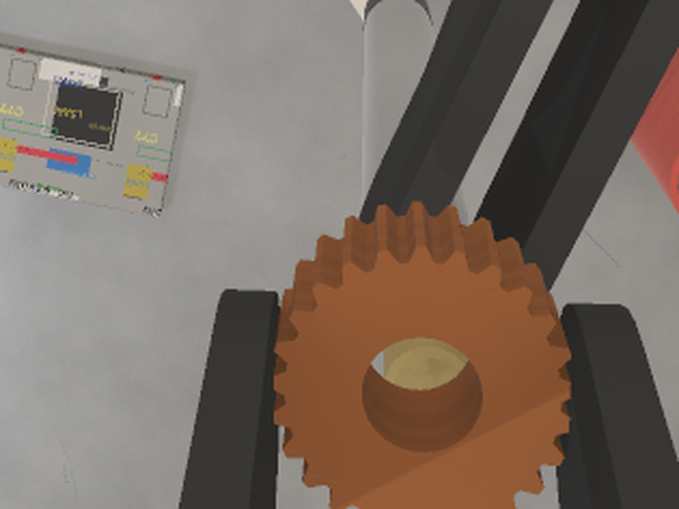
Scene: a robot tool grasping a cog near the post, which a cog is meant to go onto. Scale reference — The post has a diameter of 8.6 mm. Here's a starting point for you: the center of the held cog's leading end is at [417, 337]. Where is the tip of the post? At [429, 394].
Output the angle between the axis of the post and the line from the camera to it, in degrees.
30 degrees

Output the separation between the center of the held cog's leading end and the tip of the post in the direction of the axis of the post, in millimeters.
5.3 mm

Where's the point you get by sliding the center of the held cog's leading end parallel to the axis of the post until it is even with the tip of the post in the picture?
[415, 308]

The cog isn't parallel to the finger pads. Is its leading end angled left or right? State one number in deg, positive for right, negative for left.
0

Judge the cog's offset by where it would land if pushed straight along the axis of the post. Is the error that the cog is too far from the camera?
No

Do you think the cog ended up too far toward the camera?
Yes

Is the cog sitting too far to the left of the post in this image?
Yes

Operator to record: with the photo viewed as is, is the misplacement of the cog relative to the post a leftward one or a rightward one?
Leftward
